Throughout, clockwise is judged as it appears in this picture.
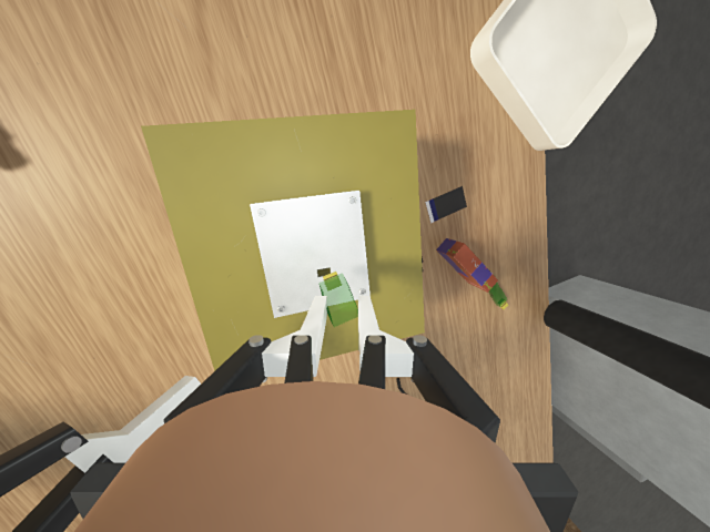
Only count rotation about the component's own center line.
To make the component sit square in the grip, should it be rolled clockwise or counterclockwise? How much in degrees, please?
Clockwise, 20.5 degrees

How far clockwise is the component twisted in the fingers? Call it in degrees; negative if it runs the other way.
-20.5

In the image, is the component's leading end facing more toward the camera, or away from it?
Away
